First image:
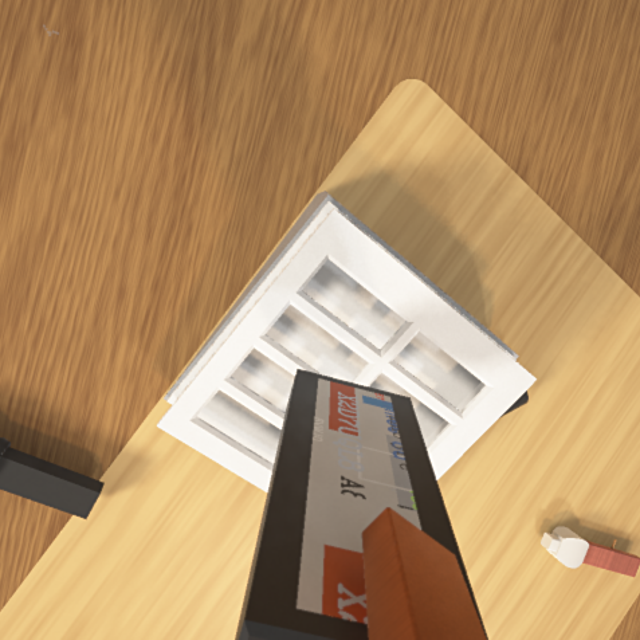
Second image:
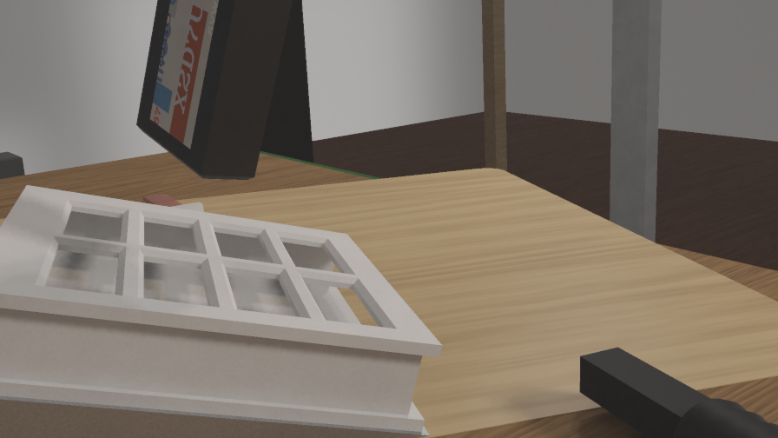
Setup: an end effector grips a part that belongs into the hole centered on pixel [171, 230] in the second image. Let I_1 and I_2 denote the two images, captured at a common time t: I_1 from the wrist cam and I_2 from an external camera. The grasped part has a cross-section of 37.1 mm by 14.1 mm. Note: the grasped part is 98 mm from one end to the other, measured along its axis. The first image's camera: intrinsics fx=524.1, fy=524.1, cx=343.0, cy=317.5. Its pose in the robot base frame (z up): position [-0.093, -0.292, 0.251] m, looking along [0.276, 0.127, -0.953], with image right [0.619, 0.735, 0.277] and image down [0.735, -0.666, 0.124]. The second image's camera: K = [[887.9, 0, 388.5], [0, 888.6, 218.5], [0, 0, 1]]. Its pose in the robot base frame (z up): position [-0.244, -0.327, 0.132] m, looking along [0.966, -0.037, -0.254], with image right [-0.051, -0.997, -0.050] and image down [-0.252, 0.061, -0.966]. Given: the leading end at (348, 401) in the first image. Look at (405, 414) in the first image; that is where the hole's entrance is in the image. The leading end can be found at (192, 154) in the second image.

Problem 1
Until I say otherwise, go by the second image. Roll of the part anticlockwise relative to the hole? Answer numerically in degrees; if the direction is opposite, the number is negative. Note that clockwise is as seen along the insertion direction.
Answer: 24
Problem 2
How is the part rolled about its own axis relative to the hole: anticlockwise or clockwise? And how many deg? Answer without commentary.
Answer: anticlockwise, 24 degrees
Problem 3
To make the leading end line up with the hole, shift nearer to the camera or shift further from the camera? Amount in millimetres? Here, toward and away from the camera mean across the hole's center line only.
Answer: further, 34.6 mm
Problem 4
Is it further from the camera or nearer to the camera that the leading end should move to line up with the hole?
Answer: further
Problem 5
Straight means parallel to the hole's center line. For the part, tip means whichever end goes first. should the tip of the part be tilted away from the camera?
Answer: no
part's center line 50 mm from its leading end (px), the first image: (352, 492)
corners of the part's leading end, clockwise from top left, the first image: (300, 371), (405, 398), (394, 430), (290, 404)
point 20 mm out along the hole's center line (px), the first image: (418, 442)
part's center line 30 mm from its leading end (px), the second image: (215, 34)
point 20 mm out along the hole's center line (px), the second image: (182, 163)
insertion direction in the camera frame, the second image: [-0.21, 0.96, 0.18]
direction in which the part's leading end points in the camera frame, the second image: [-0.25, 0.92, 0.29]
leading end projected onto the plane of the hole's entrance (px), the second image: (173, 264)
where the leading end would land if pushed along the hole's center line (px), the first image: (339, 364)
